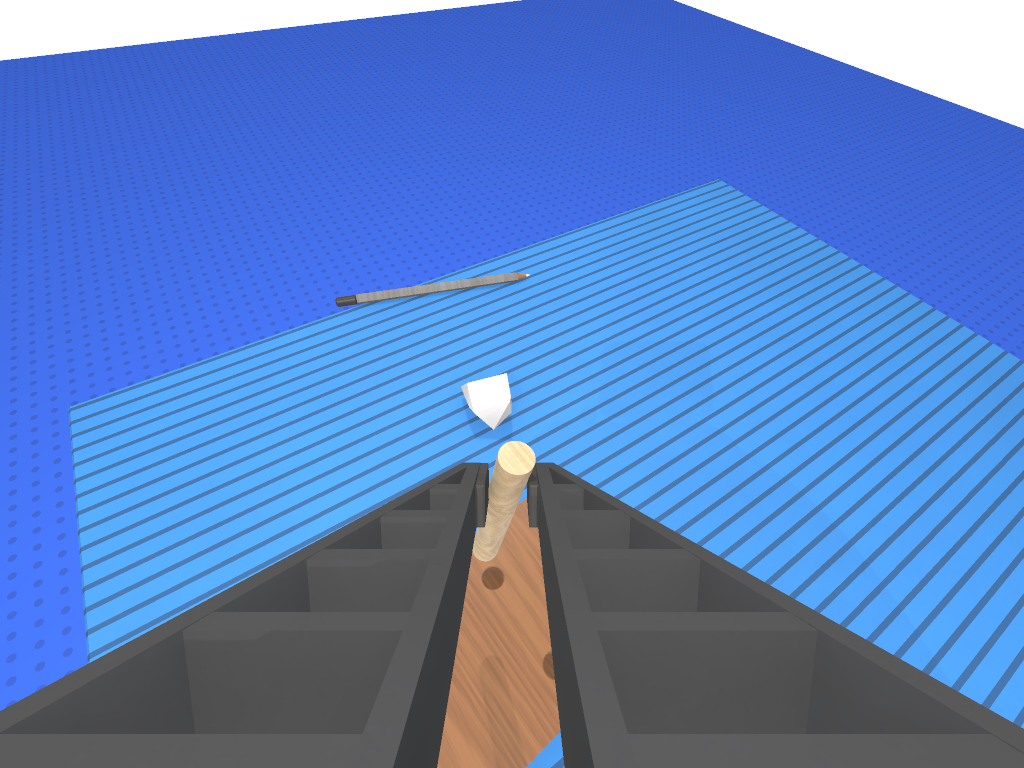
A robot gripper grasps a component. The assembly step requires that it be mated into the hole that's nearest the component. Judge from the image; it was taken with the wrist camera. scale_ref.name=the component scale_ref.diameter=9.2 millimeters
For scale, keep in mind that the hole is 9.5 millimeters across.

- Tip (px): x=485, y=548
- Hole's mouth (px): x=493, y=577
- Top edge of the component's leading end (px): x=485, y=535
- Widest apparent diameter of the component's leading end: 26 px
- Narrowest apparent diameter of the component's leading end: 25 px
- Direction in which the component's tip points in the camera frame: [-0.16, 0.60, 0.79]
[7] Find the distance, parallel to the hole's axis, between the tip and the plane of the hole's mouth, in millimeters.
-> Hard to tell from nearly end-on: roughly 35 to 58 mm. A side view would settle it.
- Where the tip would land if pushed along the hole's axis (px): x=485, y=582
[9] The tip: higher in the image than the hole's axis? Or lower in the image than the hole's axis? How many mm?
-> Lower, 1.9 mm
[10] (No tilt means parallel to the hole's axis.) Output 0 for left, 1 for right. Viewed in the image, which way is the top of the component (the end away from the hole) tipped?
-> 1
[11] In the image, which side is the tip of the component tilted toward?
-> Left
